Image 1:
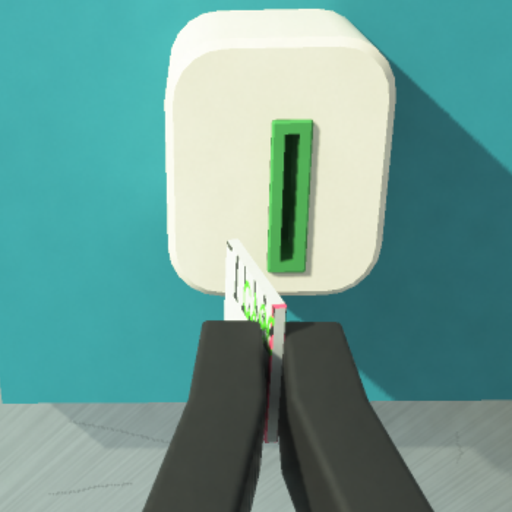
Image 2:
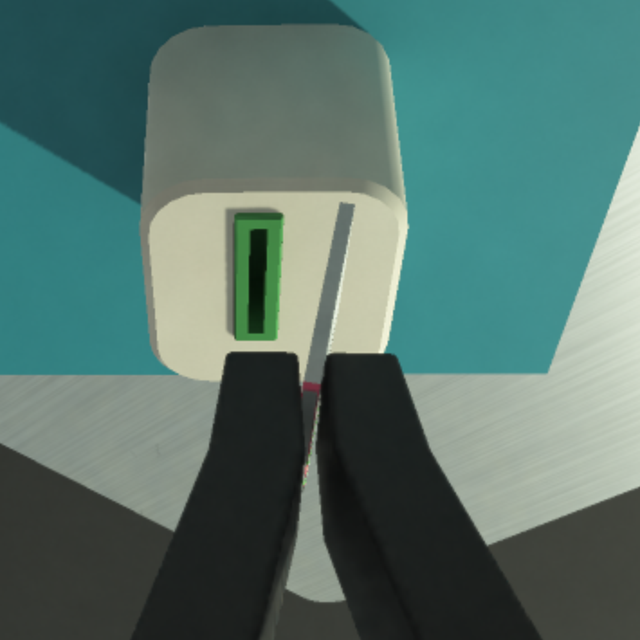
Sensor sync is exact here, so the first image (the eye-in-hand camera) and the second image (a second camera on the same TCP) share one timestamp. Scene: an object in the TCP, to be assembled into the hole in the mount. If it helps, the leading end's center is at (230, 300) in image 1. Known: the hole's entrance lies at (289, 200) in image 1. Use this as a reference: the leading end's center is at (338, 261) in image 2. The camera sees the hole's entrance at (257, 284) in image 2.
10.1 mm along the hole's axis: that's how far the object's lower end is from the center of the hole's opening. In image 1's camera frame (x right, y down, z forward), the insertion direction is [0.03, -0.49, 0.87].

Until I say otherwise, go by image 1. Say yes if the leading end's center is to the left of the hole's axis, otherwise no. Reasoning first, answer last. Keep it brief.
Leading end at (230, 300), hole at (289, 200)
Gap along the axis ≈ 10.1 mm
Pushed straight in, it lands at (228, 279)
Its miss has a component of 73.5 px left
Scale that way ≈ 5.25 px/mm
Offset = 73.5 / 5.25 = 14.0 mm
Final answer: Yes
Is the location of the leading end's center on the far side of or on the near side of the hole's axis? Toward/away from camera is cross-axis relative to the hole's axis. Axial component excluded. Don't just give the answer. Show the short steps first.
Image 1: leading end at (230, 300), hole at (289, 200)
Image 2: leading end at (338, 261), hole at (257, 284)
Let g be the gap along the axis, d the offset away from image 1's camera, and s the offset to the right in image 1
s ≈ -14.0 mm
In image 1 it looks 14.4 mm out along the axis: 0.32 g + 0.94 d + 0.12 s = 14.4
In image 2 it looks -2.9 mm out along the axis: 0.74 g - 0.66 d + 0.1 s = -2.9
Solving: g = 10.1 mm, d = 13.7 mm
Final answer: Far side
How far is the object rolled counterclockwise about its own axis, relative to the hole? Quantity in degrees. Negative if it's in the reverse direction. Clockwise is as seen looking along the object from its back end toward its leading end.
-2
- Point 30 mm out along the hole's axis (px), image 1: (306, 258)
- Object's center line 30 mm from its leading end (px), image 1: (272, 372)
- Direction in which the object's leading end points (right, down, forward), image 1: [-0.17, -0.47, 0.87]
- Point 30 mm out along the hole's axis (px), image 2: (259, 437)
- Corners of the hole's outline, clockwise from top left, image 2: (249, 229), (267, 229), (264, 333), (247, 333)
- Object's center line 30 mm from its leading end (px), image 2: (305, 431)
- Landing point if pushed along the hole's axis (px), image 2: (335, 211)
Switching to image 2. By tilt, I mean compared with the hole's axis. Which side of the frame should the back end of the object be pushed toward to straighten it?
Right
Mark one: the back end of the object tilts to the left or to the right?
left
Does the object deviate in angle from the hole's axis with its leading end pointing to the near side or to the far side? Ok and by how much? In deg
0 degrees
